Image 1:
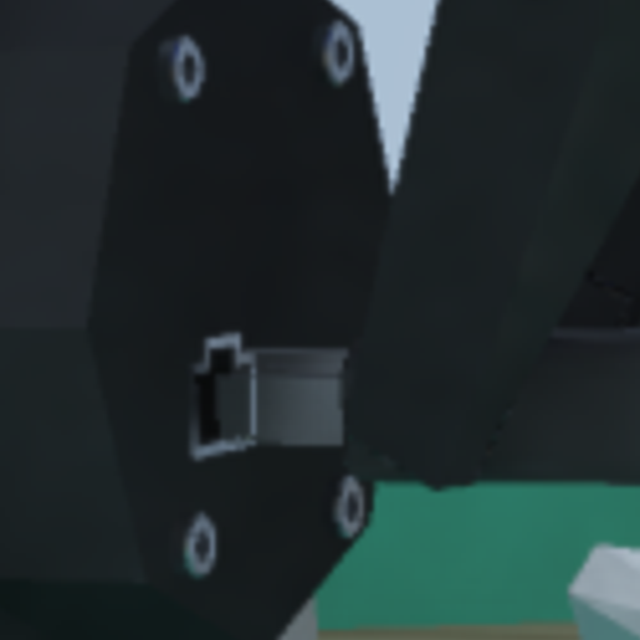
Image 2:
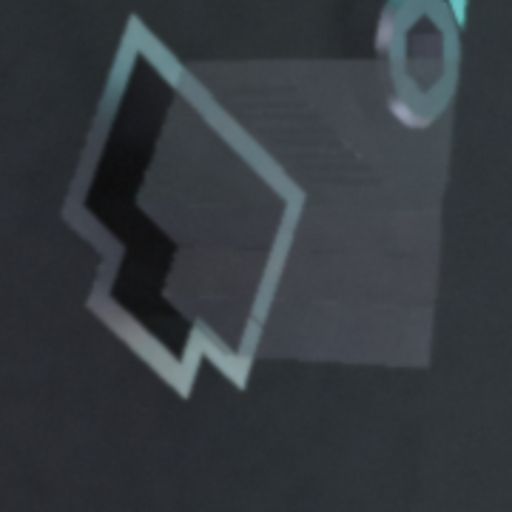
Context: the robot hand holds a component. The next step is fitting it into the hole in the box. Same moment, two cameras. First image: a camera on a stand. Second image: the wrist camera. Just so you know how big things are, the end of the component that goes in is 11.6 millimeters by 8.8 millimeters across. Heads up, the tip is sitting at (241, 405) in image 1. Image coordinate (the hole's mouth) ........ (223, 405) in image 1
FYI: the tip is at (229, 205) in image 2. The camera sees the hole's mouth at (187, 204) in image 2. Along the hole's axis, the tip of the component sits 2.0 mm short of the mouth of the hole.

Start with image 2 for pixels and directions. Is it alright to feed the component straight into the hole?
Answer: Yes. It's lined up and straight, so push it straight in.
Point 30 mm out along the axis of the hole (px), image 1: (498, 407)
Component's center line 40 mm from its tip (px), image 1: (612, 406)
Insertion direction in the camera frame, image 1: [-0.86, -0.06, 0.51]
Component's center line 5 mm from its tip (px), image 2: (338, 208)
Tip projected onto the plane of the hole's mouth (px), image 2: (186, 204)
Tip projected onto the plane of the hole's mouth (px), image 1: (223, 404)
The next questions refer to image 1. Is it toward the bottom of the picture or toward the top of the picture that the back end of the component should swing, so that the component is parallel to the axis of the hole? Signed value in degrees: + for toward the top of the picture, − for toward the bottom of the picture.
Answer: 0
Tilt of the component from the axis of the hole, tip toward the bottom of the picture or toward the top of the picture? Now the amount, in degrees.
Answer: 0°
